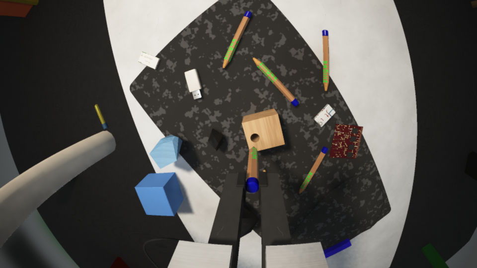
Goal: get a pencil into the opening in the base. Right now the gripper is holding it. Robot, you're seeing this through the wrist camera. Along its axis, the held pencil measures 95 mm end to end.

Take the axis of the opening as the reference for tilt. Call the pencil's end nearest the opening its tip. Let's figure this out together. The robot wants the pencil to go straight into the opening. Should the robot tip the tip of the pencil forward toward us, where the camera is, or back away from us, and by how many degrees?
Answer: Forward toward us, 2 degrees.
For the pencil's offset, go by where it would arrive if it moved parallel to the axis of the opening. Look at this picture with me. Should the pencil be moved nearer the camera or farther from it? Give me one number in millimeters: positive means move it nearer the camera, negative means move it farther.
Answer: +3 mm
